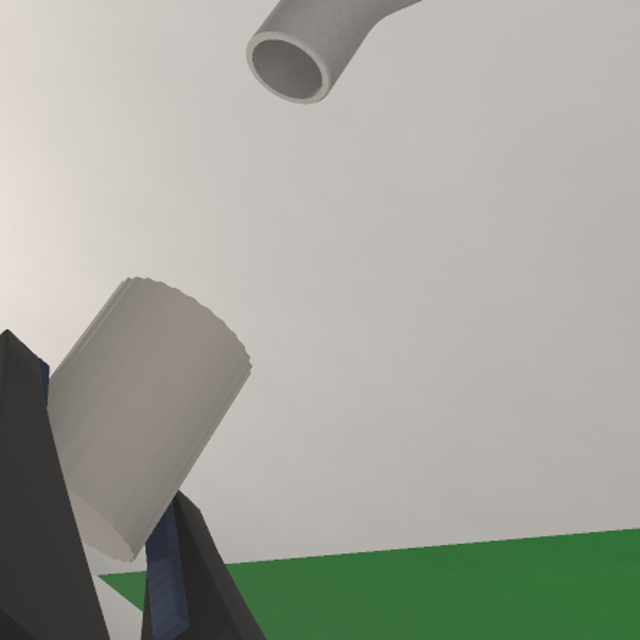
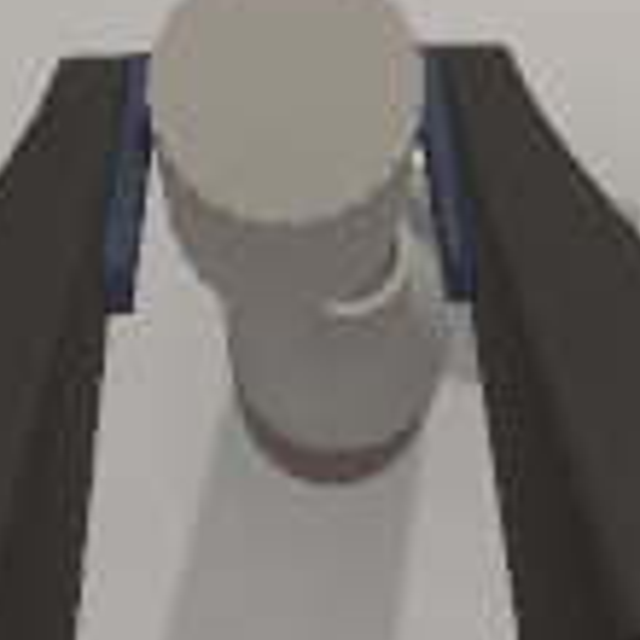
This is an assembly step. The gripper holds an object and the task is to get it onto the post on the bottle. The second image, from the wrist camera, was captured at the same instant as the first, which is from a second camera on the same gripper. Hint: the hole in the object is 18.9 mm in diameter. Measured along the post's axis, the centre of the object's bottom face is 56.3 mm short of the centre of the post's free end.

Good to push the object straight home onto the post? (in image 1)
Not yet. Shift the object 0.0101 m left and 0.0043 m away from the camera. Then guide it straight on.
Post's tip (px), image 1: (286, 69)
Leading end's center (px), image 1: (183, 330)
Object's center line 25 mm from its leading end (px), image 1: (88, 468)
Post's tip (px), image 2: (345, 245)
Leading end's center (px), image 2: (285, 191)
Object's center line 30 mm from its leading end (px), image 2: (286, 85)
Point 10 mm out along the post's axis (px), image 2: (347, 225)
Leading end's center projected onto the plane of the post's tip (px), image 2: (288, 311)
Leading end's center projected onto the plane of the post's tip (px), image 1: (342, 87)
